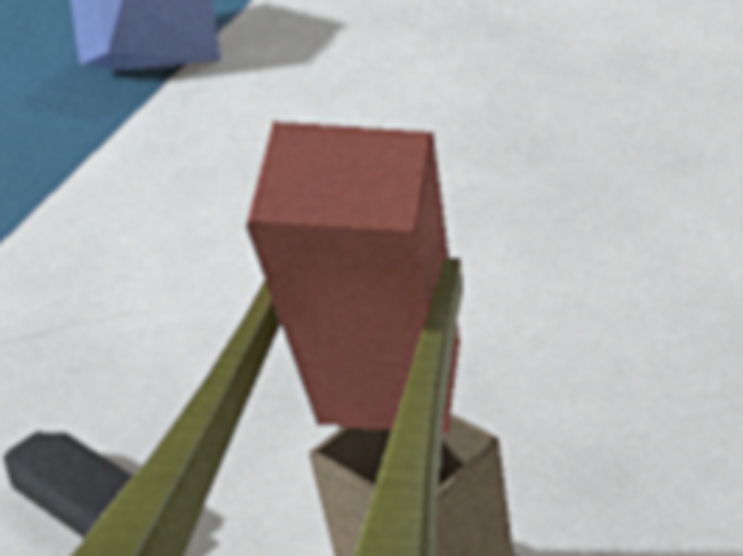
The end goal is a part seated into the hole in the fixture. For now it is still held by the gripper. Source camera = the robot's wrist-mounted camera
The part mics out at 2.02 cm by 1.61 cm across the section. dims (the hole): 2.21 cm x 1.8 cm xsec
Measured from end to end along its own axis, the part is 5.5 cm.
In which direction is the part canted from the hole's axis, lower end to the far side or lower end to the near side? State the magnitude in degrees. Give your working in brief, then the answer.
If it were straight, the part would be seen about 49° from end-on
It's seen about 28° from end-on
Its back end leans 49 - 28 = 21° to the near side, so its lower end points to the far side
=> 21° to the far side
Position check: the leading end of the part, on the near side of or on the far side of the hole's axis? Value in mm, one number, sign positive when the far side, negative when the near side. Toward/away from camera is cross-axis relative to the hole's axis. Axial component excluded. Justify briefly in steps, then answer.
Lower end at [390, 384], hole at [404, 445]
Gap along the axis ≈ 12.0 mm
Pushed straight in, it lands at [401, 438]
Its miss has a component of 7.5 px to the far side
Scale that way ≈ 4.24 px/mm
Offset = 7.5 / 4.24 = 1.8 mm
=> 1.8
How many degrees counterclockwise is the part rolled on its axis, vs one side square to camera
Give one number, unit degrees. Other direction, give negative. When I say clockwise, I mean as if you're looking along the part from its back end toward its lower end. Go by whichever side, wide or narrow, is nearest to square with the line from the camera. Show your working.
Across its lower end, its midline runs from [329, 380] to [452, 387]
Square to the camera, that would run from [329, 399] to [451, 369]
So it's rolled about 20° clockwise
=> -20
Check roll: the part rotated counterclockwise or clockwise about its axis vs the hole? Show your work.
Across its lower end, its midline runs from [329, 380] to [452, 387]
Matched to the hole, that would run from [345, 351] to [437, 417]
So it's rolled about 34° counterclockwise
=> Counterclockwise
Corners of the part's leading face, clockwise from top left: [337, 338], [457, 345], [446, 431], [320, 424]
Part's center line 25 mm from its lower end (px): [371, 302]
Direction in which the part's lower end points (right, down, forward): [-0.07, 0.56, 0.83]
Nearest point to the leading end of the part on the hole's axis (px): [393, 391]
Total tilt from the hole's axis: 21°
